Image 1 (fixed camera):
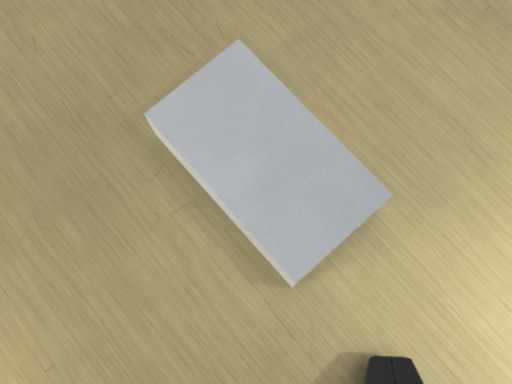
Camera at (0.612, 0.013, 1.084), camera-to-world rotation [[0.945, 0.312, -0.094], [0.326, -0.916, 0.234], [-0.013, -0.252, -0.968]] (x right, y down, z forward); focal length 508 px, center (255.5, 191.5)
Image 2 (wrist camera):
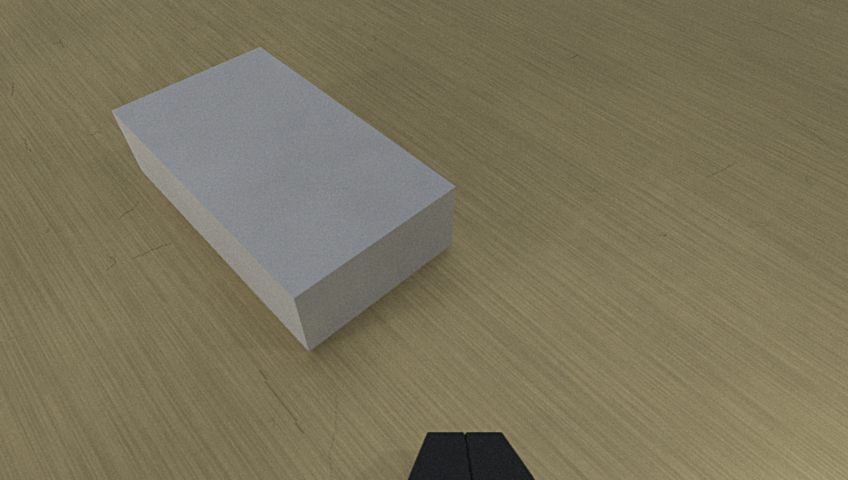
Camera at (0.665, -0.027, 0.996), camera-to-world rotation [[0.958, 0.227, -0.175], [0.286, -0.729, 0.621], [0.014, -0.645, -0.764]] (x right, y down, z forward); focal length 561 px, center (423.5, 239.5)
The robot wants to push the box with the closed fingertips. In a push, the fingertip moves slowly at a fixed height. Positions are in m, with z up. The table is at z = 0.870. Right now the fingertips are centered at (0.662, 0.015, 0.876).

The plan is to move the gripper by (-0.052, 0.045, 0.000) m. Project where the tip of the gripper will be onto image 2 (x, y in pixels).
(319, 241)

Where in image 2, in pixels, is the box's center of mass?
(281, 177)

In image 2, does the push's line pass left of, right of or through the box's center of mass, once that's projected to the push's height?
Through it

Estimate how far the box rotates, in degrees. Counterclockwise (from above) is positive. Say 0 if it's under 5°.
0
